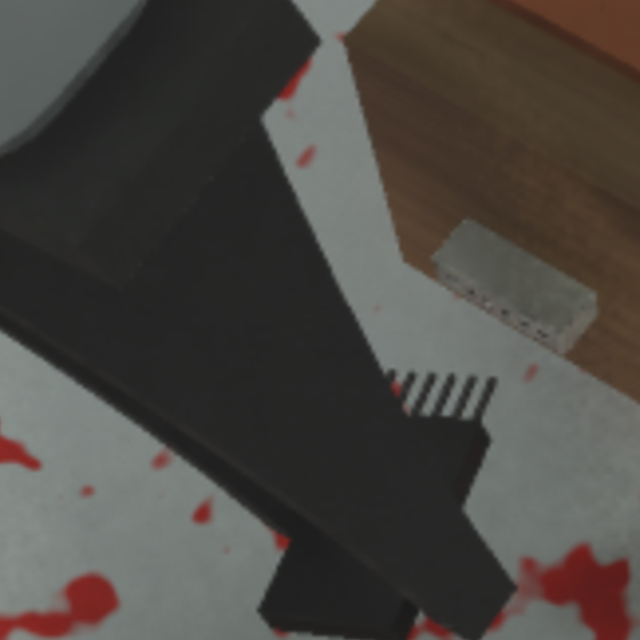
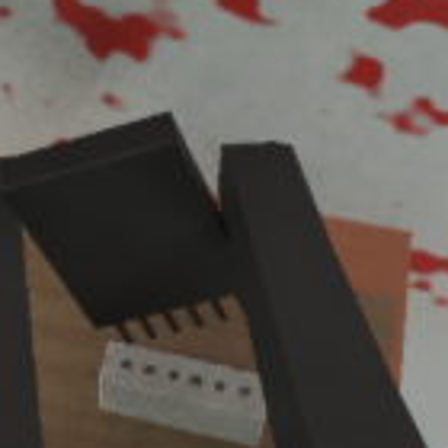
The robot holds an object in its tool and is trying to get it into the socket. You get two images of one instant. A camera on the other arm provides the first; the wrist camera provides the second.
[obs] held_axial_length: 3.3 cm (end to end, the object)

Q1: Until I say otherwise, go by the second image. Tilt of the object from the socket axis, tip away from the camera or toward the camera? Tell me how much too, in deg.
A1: 6° away
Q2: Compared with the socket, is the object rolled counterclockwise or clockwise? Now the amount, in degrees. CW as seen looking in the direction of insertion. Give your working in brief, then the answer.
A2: Across its tip, its midline runs from (127, 342) to (251, 311)
Matched to the socket, that would run from (127, 322) to (252, 331)
So it's rolled about 19° counterclockwise
So: 19° counterclockwise
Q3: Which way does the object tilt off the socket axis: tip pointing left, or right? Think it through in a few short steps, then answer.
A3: Tip at (188, 327)
30 mm back along its center line: (95, 169)
If it were straight, that would be at (203, 144)
The difference has a component of 105.6 px left
At about 11.44 px/mm, that's 105.6 / 11.44 = 9.2 mm
Its back end leans asin(9.2 / 30) = 18° that way, so its tip points right
So: right
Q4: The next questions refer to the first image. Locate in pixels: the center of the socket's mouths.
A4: (497, 307)
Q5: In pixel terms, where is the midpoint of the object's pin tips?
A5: (442, 374)
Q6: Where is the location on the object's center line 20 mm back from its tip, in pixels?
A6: (376, 524)
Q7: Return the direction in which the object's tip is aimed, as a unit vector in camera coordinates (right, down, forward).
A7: [0.30, -0.78, 0.55]
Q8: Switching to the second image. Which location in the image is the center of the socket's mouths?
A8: (184, 376)
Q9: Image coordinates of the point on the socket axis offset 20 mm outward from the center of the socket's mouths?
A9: (193, 273)
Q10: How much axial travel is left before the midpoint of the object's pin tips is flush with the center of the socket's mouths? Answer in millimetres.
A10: 10.1 mm
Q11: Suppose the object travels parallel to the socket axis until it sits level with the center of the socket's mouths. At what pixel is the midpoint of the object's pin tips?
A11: (184, 376)
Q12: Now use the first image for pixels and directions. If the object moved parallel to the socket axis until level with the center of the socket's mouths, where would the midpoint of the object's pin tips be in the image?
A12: (497, 308)
